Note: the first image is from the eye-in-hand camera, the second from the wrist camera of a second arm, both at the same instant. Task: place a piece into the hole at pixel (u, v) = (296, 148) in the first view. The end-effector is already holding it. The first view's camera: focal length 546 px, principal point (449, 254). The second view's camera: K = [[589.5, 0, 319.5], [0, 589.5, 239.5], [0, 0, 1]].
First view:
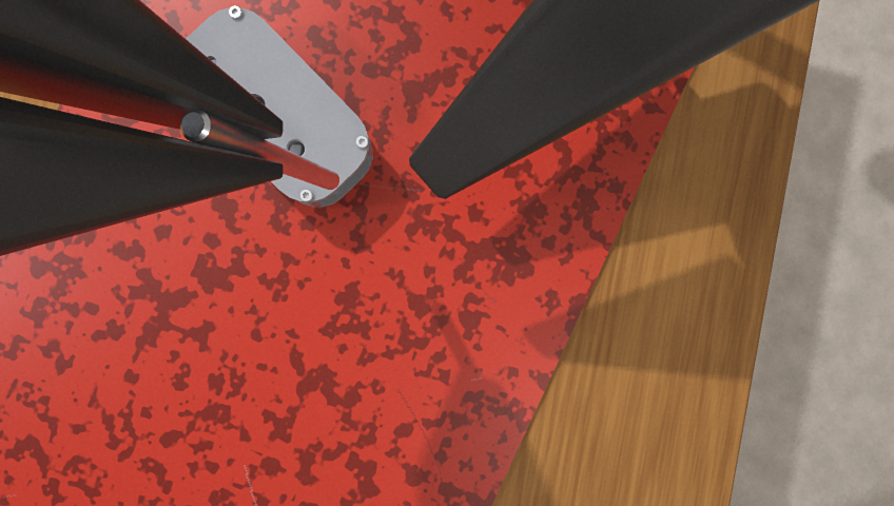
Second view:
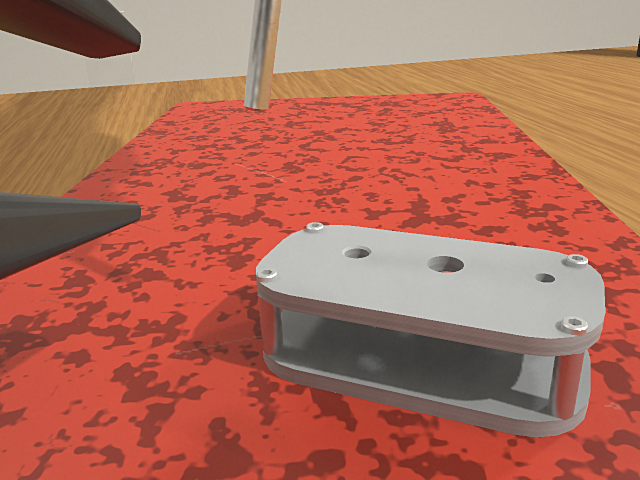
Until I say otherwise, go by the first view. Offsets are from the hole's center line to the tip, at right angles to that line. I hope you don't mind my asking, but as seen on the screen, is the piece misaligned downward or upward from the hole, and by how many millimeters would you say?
Downward, 15.9 mm
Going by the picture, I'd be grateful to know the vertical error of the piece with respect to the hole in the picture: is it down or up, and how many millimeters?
Down, 15.9 mm
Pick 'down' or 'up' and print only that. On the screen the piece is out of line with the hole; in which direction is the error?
down
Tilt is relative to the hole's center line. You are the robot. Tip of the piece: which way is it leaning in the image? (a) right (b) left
a
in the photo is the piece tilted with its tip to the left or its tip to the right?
right
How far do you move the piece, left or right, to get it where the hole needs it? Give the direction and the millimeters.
17.5 mm left
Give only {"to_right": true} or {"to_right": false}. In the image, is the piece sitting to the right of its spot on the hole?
{"to_right": true}
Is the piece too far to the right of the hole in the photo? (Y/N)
Y
